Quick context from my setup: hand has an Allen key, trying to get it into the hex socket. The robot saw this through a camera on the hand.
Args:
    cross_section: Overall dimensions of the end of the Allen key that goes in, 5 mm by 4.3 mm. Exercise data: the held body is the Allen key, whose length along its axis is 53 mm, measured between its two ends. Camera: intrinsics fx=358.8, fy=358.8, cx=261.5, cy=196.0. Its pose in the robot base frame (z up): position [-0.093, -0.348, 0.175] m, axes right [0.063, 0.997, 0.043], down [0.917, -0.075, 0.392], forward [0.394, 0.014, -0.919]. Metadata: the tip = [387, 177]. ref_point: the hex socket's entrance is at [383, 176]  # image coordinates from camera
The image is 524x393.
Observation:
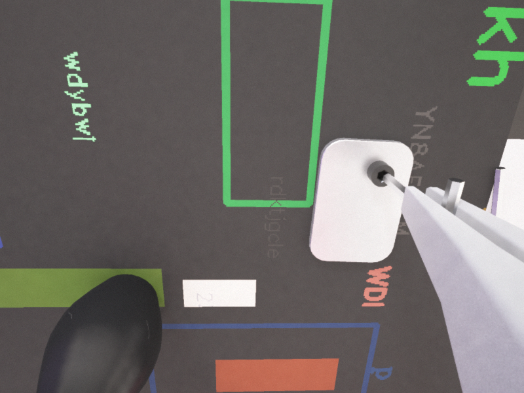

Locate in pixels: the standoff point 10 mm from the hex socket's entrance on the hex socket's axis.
[390, 183]

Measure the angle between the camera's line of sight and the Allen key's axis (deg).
31

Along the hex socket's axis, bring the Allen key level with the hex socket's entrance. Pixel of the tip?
[384, 175]

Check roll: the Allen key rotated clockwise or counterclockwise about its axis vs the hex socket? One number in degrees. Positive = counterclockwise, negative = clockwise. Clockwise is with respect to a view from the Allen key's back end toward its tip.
1

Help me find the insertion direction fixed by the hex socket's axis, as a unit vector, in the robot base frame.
[0.00, 0.00, -1.00]

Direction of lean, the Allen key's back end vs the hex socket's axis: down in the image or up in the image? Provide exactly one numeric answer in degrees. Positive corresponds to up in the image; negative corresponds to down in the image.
0

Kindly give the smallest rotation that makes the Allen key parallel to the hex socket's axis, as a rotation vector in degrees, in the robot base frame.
[2, 0, 0]

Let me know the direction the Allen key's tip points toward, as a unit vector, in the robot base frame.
[0.00, -0.03, -1.00]

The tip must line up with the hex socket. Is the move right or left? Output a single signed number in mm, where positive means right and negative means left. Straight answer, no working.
-1
